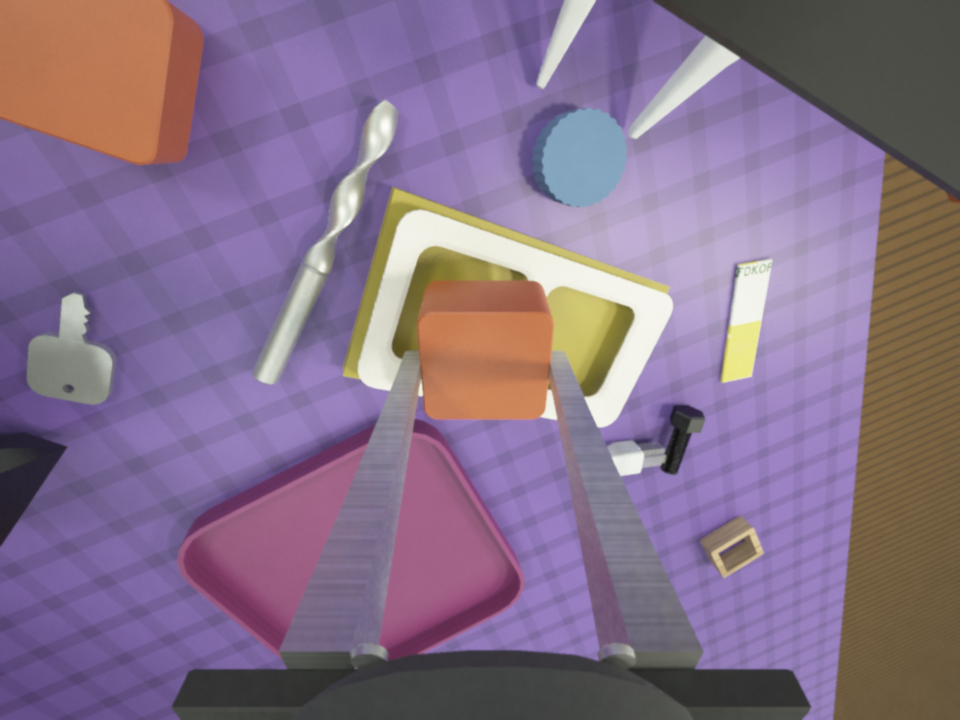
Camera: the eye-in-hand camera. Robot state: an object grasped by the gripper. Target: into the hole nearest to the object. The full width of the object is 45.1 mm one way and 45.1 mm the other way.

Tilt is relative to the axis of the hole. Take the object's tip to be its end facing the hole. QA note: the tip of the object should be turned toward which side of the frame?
Left
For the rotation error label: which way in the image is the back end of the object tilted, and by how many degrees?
Left, 17°
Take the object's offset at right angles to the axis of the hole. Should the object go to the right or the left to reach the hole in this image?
The left
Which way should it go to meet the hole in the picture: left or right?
Left
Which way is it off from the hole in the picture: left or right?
Right
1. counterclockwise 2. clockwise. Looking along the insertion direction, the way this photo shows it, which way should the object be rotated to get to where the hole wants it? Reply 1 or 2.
2
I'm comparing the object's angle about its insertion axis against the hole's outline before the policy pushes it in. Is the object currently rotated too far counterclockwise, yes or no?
Yes.
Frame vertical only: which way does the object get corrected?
Toward the top
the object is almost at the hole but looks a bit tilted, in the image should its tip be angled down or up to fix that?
its tip should be angled down.
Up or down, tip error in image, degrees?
Up 6°
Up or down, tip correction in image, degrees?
Down 6°
